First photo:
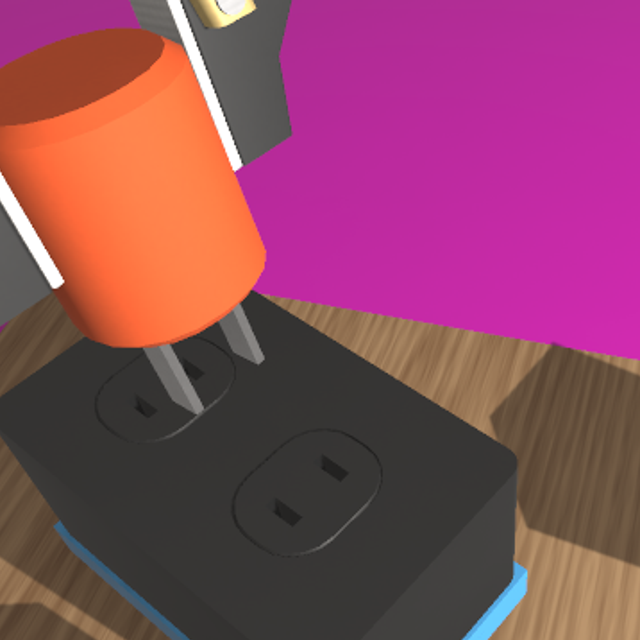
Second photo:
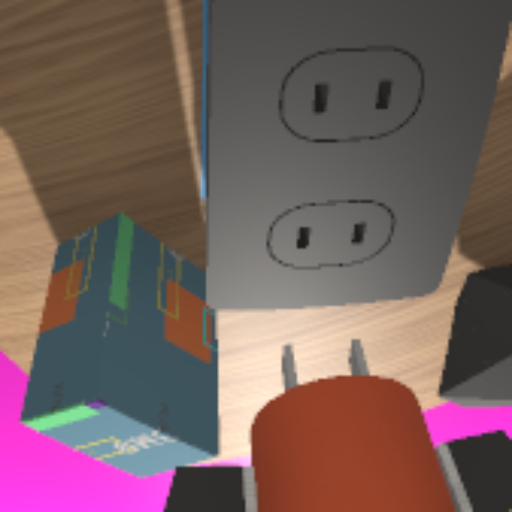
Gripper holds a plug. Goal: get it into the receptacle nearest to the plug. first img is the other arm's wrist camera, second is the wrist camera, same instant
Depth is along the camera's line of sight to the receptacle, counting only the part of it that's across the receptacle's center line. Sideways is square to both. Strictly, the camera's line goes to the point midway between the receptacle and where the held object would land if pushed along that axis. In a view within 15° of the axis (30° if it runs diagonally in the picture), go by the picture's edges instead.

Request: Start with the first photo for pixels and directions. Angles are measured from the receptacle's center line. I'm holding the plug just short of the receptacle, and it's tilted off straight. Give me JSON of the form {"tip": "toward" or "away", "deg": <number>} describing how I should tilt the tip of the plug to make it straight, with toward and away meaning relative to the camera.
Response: {"tip": "away", "deg": 10}
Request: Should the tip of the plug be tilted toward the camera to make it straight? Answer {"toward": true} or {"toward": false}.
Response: {"toward": false}
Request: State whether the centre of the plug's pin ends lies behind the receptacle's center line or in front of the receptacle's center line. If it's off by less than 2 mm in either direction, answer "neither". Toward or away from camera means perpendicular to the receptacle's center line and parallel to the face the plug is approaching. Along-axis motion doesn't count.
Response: neither
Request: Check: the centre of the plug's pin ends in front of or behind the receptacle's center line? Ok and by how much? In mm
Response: in front, 0.1 mm
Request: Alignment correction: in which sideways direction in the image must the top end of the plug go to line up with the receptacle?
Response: Right
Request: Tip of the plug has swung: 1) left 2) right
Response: 2
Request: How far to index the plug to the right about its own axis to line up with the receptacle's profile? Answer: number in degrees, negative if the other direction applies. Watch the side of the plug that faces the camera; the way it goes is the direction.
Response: 0
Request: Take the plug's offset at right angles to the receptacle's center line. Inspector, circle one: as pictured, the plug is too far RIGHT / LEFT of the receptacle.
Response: Left
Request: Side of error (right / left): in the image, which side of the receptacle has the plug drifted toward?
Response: Left
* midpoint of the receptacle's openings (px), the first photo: (307, 489)
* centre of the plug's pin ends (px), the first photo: (220, 381)
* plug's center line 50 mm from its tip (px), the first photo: (65, 75)
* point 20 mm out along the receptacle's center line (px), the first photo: (289, 424)
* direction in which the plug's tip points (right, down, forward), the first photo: [0.18, 0.69, 0.70]
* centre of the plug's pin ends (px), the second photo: (320, 352)
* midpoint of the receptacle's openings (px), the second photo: (331, 235)
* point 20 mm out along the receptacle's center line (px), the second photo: (344, 301)
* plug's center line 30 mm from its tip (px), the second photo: (344, 471)
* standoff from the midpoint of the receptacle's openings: 35.3 mm
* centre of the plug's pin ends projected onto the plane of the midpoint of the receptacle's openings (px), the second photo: (300, 226)
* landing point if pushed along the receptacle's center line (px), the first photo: (264, 503)
